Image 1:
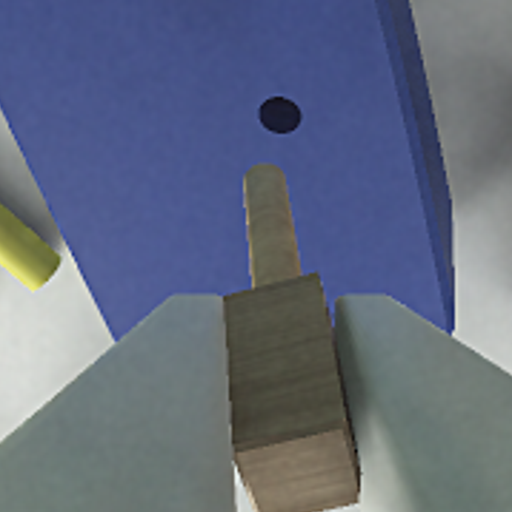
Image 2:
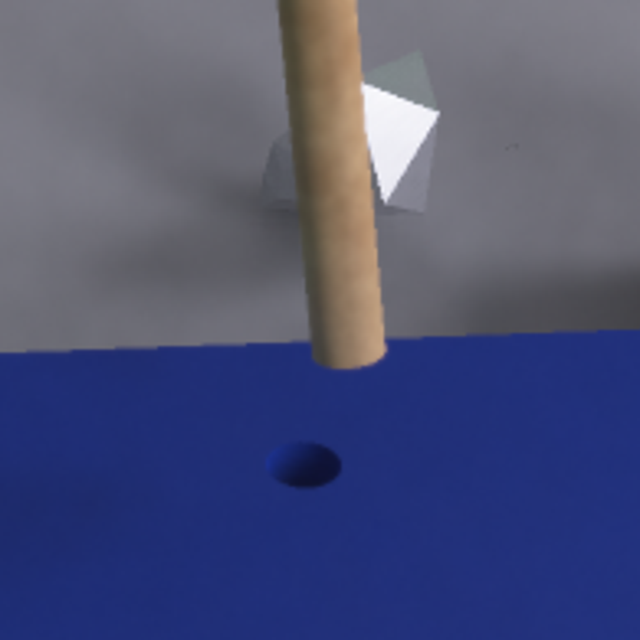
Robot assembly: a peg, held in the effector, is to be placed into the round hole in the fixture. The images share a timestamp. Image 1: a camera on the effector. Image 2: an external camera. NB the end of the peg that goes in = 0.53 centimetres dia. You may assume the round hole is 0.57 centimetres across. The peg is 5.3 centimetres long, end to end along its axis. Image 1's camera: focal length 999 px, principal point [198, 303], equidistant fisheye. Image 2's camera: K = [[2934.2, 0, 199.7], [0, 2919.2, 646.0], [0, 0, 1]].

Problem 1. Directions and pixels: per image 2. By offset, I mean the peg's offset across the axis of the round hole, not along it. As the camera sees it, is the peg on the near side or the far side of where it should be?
the near side

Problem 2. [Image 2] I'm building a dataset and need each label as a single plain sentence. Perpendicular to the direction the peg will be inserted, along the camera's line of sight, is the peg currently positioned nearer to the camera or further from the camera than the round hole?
It is positioned nearer to the camera.

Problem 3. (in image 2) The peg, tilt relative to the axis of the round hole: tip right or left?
right

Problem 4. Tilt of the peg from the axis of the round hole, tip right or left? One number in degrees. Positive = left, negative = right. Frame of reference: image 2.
-8

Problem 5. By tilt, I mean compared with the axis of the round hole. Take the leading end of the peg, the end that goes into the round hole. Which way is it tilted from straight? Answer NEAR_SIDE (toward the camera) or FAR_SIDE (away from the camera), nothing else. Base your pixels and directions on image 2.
NEAR_SIDE

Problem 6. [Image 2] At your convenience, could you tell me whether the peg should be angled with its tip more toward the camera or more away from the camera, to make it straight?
Away

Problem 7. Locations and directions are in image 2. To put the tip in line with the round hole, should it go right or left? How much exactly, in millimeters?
left, 2.8 mm
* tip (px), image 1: [264, 182]
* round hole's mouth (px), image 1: [279, 115]
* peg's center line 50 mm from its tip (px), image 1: [298, 450]
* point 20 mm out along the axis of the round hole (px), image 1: [260, 205]
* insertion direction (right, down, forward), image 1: [0.17, -0.67, 0.72]
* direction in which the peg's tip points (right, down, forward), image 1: [0.00, -0.55, 0.84]
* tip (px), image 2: [348, 353]
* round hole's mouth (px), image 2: [303, 464]
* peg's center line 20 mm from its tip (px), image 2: [324, 91]
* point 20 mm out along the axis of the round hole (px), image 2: [315, 243]
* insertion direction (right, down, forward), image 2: [-0.02, 0.75, 0.66]
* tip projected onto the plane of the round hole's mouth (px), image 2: [340, 474]
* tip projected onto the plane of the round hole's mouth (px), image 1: [274, 133]
